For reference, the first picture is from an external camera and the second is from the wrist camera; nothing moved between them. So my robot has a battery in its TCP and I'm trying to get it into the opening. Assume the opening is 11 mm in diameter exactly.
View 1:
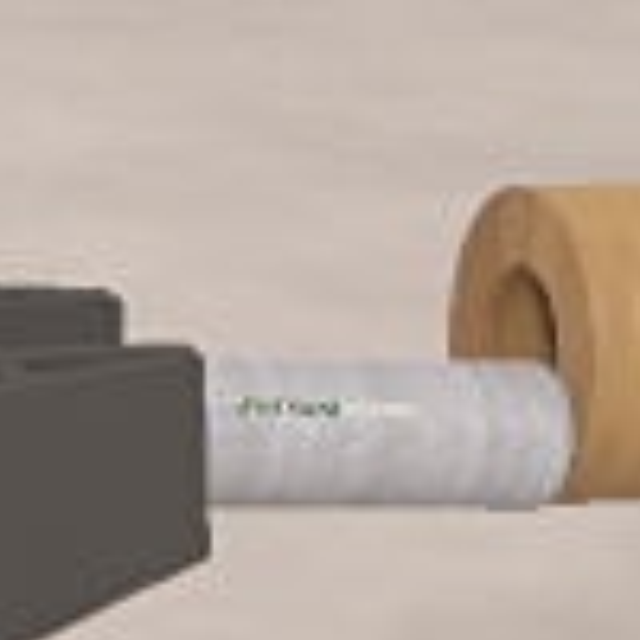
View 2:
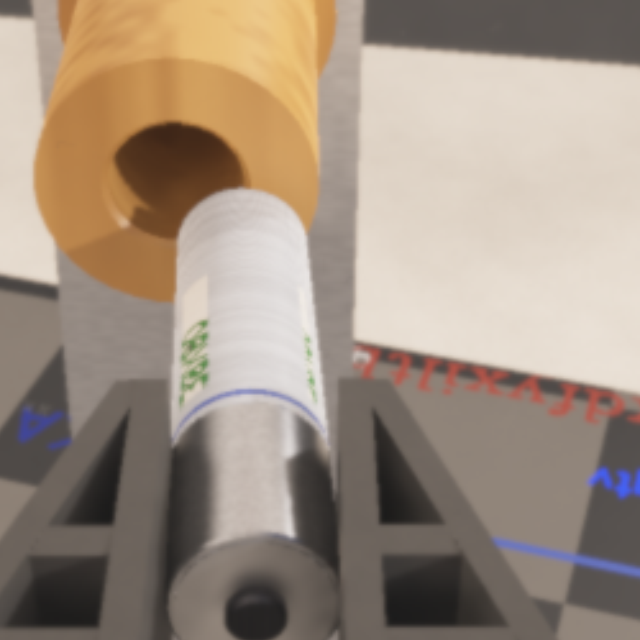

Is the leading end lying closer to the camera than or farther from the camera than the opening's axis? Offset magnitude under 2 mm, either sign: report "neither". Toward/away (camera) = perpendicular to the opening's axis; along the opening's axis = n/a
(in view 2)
farther

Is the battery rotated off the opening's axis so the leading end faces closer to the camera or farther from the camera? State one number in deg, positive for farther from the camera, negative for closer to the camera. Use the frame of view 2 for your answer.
5

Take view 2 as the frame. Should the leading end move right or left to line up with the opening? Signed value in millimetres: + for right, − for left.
-6

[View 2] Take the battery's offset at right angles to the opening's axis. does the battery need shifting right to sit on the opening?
no

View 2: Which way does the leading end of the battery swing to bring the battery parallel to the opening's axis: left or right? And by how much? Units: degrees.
2° right

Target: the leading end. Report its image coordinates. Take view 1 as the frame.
(538, 436)

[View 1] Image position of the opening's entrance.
(519, 346)

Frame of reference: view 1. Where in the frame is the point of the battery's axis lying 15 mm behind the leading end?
(353, 433)

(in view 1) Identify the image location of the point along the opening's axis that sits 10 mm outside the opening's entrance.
(393, 352)

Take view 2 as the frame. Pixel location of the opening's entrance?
(176, 186)

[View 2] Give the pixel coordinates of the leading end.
(241, 243)

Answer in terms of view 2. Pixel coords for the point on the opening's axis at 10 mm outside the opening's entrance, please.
(167, 254)

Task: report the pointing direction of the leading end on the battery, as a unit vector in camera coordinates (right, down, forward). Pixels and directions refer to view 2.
[-0.05, -0.46, 0.89]

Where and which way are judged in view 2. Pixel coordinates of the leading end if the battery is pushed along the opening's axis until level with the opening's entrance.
(242, 239)

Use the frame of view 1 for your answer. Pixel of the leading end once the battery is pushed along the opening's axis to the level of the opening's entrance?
(545, 436)

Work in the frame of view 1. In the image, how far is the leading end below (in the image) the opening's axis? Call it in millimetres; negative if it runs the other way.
6
